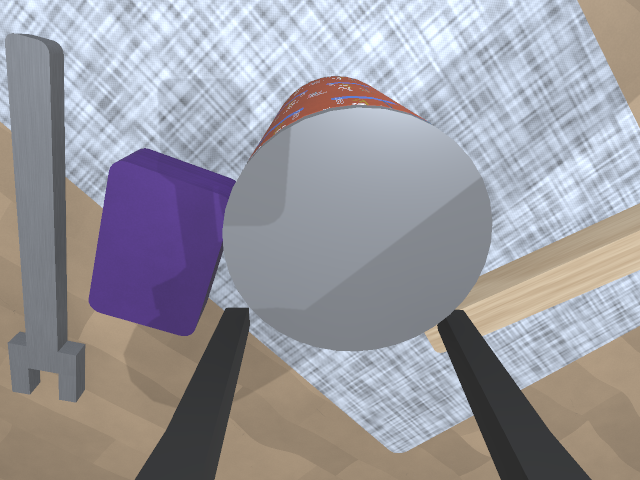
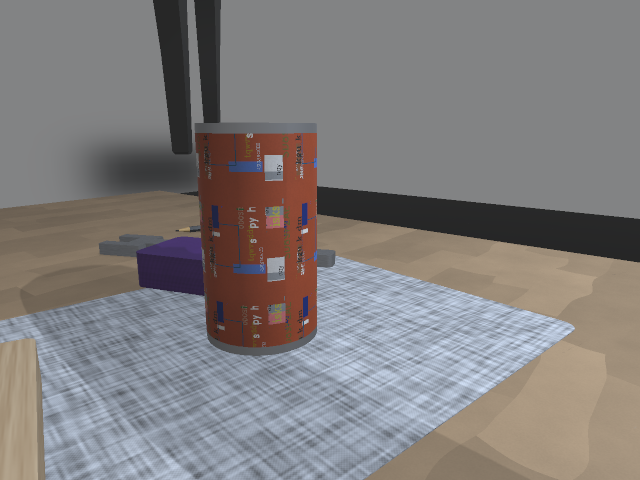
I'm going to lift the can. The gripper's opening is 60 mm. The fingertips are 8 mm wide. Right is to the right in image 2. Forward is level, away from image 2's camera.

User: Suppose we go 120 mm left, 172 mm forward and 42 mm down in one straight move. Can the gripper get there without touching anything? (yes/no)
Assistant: yes
